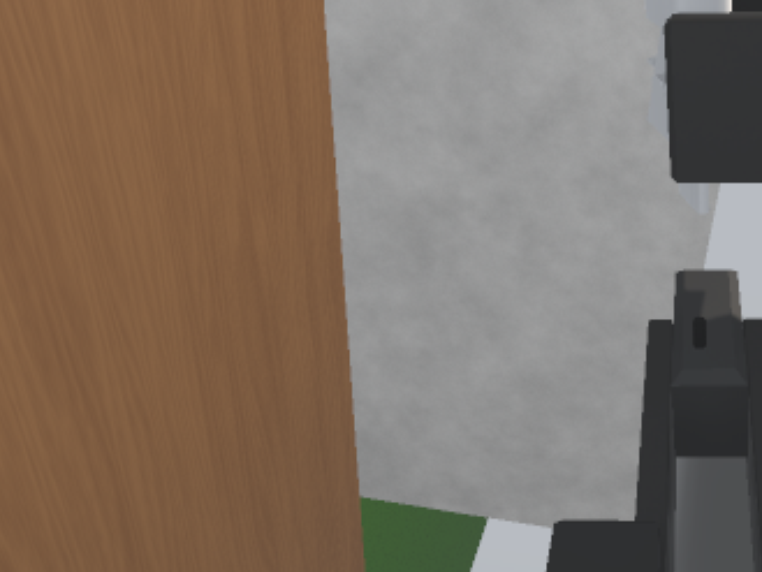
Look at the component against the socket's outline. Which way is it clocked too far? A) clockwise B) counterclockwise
B
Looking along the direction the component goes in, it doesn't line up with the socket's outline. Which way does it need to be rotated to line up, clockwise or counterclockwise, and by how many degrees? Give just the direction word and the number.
clockwise 27
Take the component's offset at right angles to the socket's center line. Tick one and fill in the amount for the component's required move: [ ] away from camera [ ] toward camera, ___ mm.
Away from camera, 1.8 mm
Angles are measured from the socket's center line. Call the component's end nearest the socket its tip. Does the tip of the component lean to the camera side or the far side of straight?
It leans to the far side, by 3°.
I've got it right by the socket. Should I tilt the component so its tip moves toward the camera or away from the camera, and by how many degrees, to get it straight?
Tip toward the camera, 3°
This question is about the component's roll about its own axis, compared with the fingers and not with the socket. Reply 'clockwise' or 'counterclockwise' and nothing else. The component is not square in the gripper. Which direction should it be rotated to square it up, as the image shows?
clockwise
